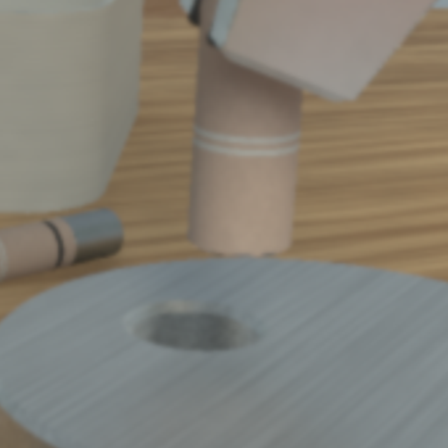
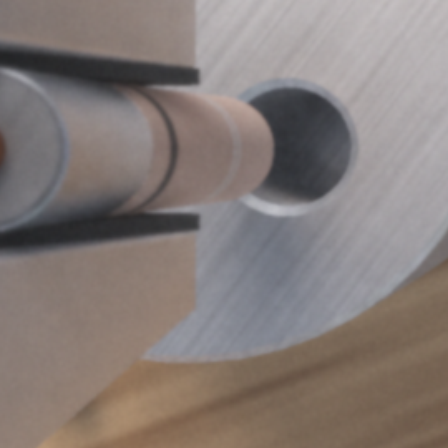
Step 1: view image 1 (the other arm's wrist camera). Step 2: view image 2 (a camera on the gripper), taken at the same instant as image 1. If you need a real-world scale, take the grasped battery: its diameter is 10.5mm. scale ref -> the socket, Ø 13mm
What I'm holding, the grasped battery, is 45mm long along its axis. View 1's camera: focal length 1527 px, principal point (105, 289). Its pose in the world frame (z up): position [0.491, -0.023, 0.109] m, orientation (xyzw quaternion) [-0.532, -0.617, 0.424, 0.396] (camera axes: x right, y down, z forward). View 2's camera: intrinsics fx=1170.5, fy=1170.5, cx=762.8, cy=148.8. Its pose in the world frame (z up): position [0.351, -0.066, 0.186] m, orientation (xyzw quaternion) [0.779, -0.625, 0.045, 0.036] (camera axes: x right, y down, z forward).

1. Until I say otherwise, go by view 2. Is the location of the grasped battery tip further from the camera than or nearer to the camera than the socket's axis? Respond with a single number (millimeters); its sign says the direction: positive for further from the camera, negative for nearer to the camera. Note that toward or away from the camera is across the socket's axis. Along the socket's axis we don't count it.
4.0

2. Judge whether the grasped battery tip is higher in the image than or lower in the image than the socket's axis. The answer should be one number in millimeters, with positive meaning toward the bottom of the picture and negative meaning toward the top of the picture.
0.3

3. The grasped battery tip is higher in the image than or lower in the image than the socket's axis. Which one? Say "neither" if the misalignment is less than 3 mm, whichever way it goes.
neither

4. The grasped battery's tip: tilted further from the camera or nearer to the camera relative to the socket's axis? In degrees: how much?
0°

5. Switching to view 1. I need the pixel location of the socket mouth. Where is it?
(195, 324)

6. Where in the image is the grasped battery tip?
(238, 243)

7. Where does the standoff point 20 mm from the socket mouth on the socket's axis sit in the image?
(206, 134)

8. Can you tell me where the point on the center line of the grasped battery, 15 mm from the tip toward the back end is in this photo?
(248, 97)

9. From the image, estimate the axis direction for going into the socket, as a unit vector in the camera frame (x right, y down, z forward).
[-0.04, 0.94, 0.33]

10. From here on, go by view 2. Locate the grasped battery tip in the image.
(220, 149)

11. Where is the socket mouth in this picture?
(287, 146)

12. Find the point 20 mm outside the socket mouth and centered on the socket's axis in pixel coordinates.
(223, 146)

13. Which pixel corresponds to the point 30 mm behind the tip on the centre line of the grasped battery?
(81, 149)

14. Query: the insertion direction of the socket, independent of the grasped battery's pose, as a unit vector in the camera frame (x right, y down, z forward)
[-0.12, 0.00, 0.99]

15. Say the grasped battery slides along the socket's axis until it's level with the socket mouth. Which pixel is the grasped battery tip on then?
(248, 149)

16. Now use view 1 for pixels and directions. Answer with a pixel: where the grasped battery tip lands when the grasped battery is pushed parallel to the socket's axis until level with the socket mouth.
(233, 323)
